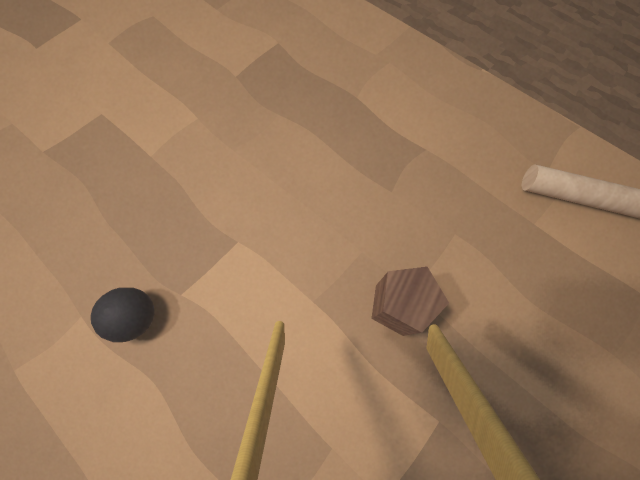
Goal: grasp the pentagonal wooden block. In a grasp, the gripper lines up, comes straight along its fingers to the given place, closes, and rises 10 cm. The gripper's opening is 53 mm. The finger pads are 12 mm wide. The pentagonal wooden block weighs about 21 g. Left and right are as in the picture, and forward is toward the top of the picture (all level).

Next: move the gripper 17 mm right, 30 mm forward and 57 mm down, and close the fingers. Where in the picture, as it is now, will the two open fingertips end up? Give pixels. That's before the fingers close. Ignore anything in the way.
(326, 284) and (418, 286)

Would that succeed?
No

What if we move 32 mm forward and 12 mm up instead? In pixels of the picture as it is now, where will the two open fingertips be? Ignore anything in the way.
(284, 242) and (427, 245)

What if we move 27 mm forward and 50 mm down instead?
(296, 288) and (392, 290)

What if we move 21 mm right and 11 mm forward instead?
(340, 303) and (477, 306)

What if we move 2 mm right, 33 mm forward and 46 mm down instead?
(298, 275) and (395, 278)
